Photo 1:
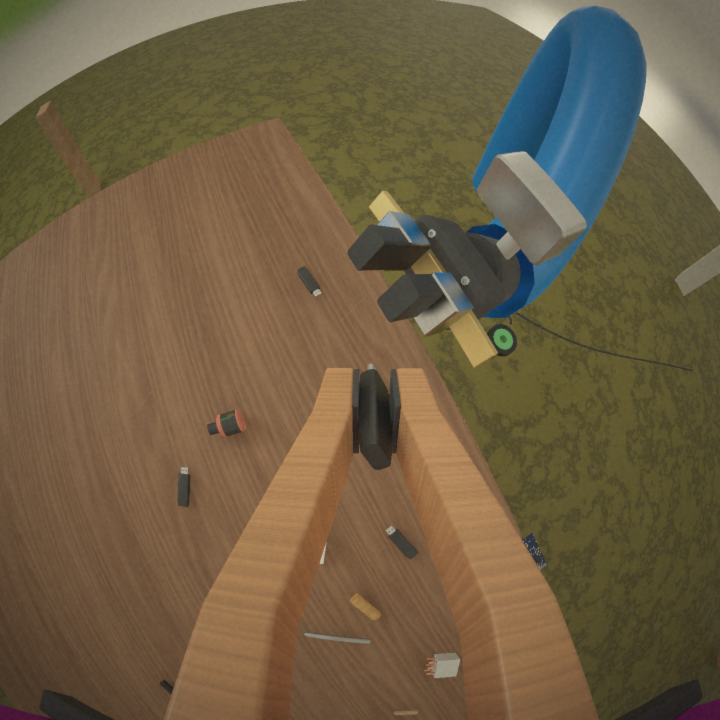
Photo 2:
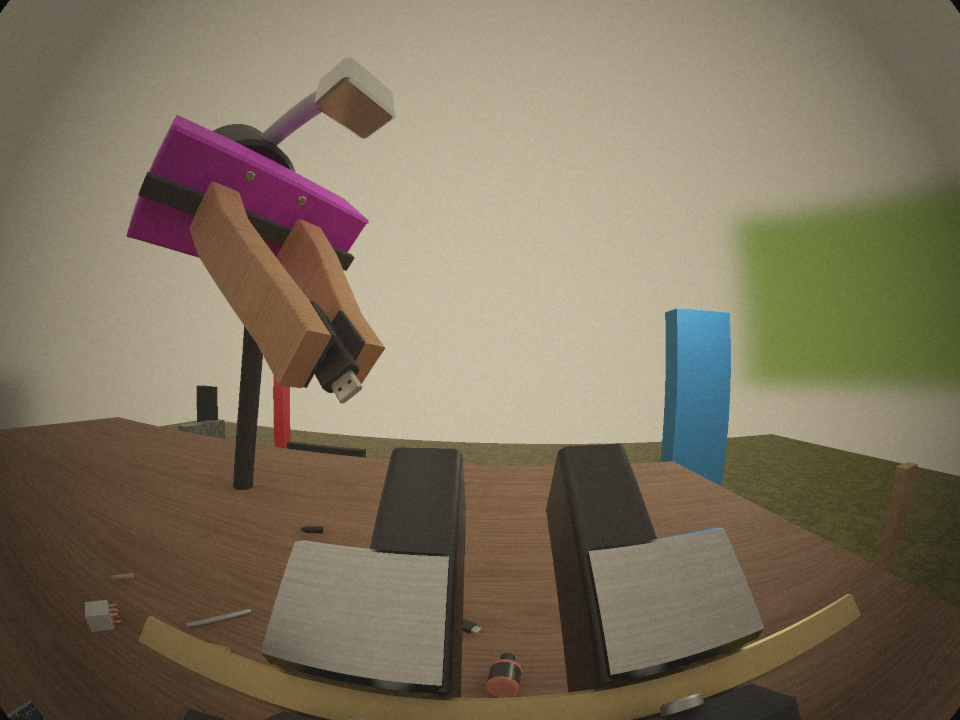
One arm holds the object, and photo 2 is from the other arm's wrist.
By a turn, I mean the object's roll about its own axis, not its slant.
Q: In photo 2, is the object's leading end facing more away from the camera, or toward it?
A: toward
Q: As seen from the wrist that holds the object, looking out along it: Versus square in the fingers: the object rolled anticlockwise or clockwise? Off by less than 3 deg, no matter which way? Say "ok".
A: anticlockwise
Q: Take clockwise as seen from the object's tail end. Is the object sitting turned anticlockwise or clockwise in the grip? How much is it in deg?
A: 27 deg anticlockwise
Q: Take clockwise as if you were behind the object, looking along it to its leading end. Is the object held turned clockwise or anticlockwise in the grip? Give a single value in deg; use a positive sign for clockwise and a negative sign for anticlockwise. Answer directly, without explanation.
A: -27
